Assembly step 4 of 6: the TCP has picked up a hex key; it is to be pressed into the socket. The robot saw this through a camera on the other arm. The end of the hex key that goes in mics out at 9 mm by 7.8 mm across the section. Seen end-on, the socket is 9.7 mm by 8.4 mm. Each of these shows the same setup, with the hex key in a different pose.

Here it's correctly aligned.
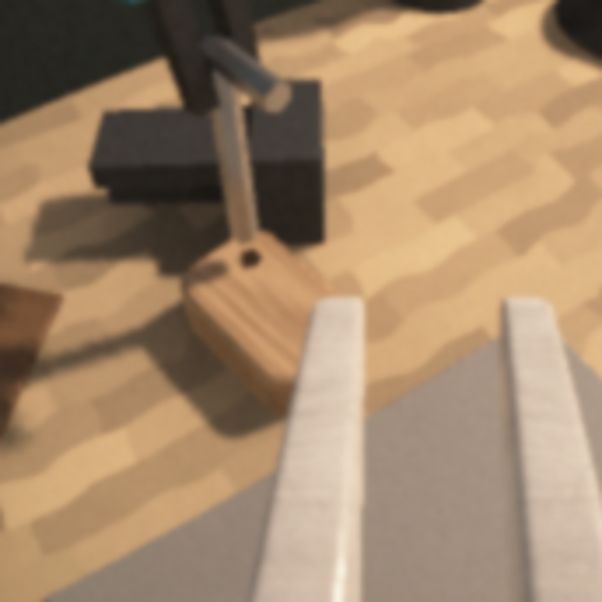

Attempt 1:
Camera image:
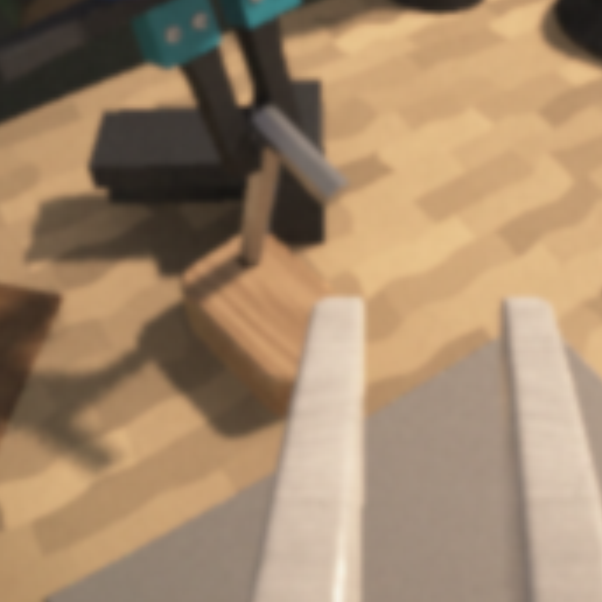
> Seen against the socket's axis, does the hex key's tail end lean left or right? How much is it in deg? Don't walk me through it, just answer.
8 deg right
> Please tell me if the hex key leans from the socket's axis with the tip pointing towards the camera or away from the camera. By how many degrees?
15 deg away
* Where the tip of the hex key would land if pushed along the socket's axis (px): [251, 256]
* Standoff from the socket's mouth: 1.3 mm

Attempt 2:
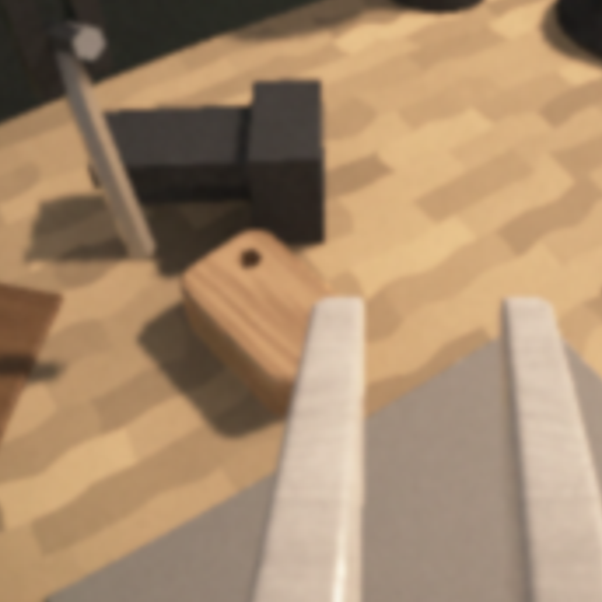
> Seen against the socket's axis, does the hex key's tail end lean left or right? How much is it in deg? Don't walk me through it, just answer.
8 deg left
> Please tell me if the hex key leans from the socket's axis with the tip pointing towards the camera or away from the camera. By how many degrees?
19 deg towards
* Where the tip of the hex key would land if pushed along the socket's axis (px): [156, 295]
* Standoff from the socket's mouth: 22.2 mm

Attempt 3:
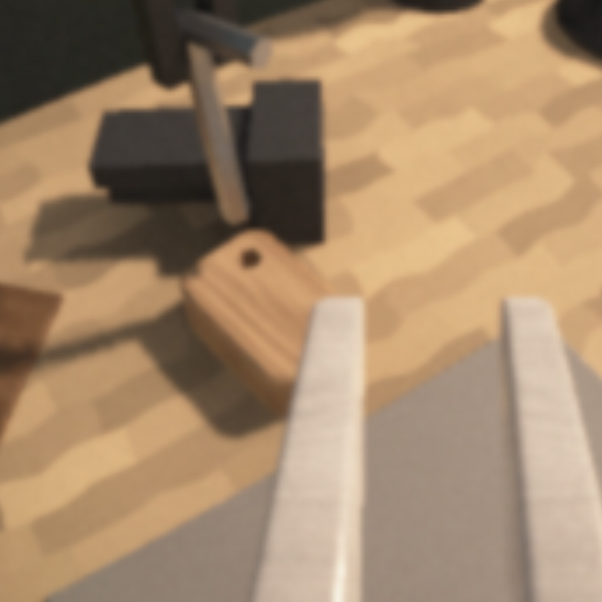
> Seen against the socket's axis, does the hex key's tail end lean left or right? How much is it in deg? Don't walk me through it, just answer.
4 deg left
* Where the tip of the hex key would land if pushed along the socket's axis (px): [243, 253]
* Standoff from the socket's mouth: 19.6 mm

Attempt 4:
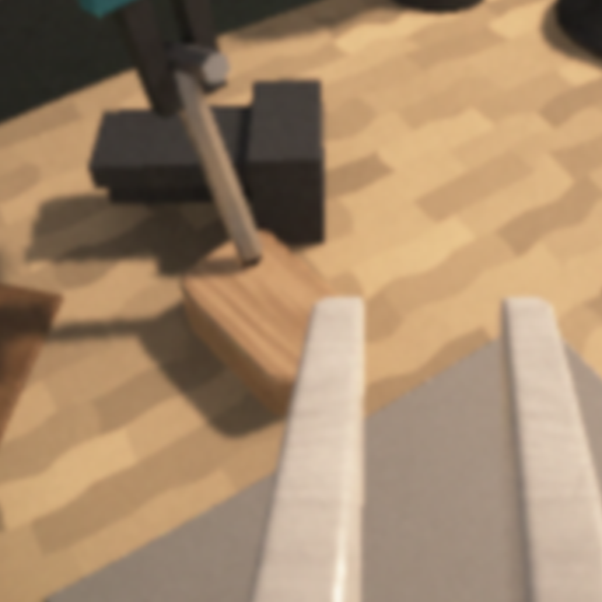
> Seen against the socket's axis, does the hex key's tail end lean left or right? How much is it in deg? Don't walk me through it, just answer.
11 deg left
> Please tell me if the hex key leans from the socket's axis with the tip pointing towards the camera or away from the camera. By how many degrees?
17 deg towards
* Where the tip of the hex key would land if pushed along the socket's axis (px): [252, 261]
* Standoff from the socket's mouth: 4.0 mm

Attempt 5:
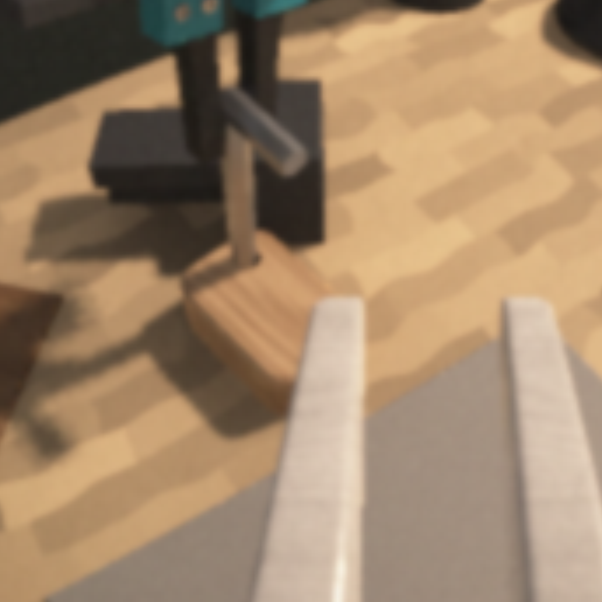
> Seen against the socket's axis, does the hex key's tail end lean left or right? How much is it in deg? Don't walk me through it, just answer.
3 deg right
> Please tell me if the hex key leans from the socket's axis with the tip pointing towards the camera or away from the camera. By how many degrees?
7 deg away
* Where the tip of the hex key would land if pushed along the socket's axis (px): [244, 260]
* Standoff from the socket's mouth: 0.6 mm

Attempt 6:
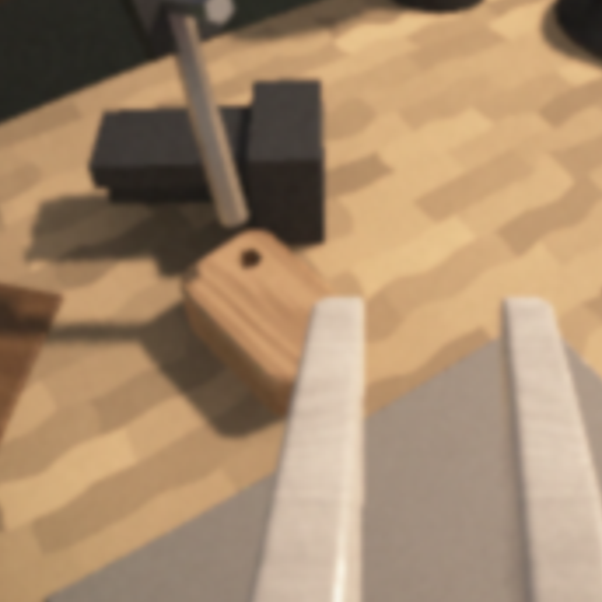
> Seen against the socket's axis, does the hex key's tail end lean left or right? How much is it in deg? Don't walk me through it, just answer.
6 deg left
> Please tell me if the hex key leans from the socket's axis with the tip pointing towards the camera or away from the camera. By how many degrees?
20 deg towards
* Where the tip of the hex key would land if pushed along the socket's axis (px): [241, 258]
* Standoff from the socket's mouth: 19.4 mm

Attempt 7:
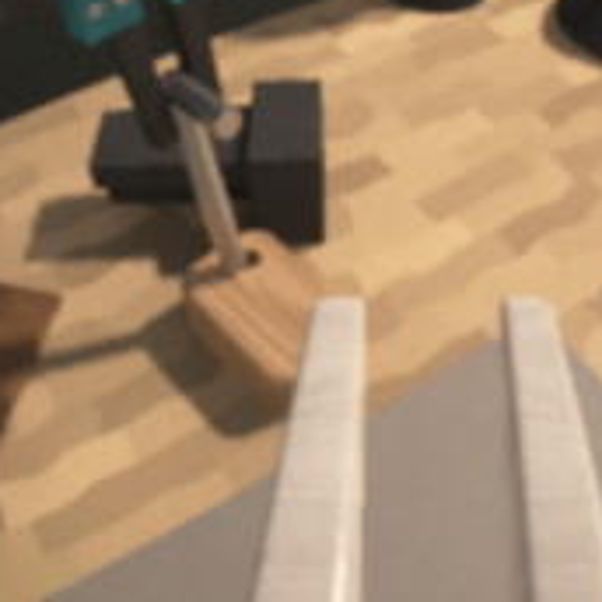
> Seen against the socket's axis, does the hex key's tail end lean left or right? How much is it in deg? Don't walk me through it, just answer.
6 deg left
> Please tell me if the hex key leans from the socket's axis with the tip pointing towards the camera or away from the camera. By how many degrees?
4 deg towards
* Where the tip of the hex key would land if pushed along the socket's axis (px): [235, 268]
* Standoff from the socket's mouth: 2.2 mm
